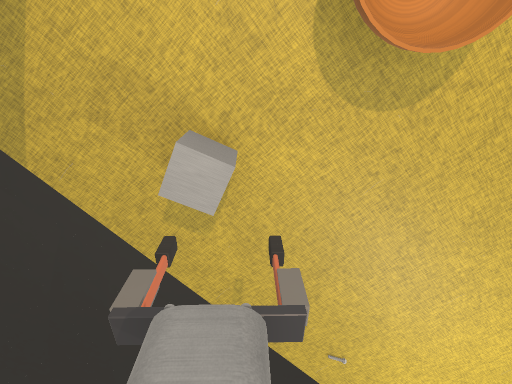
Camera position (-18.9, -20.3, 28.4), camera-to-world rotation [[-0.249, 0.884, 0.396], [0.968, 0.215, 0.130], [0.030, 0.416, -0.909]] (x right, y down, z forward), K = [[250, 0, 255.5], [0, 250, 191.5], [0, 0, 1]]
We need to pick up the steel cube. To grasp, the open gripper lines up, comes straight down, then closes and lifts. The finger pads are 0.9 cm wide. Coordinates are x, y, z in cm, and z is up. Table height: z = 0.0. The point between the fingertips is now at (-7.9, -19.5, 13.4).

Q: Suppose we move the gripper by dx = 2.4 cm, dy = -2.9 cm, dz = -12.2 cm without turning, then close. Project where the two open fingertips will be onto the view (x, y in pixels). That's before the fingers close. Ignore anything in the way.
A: (176, 192) and (232, 192)

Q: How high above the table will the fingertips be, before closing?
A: 1.1 cm

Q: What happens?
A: It slips out as the fingers close.

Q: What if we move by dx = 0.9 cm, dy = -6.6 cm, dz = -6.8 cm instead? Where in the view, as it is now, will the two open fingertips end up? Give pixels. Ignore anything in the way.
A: (124, 194) and (194, 194)

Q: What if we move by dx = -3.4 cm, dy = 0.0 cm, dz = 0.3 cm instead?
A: (182, 203) and (282, 203)

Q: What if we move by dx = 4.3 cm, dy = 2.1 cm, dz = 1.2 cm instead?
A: (194, 303) and (281, 302)

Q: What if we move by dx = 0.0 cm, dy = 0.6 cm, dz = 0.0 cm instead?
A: (185, 244) and (276, 243)

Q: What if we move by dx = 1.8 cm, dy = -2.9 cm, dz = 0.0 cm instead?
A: (133, 255) and (224, 255)

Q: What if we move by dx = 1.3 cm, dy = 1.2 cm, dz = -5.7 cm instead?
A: (202, 219) and (272, 219)

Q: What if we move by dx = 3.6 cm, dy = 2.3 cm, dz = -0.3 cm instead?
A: (201, 281) and (283, 280)

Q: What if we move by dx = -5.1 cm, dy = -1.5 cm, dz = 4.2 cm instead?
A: (136, 204) and (273, 204)
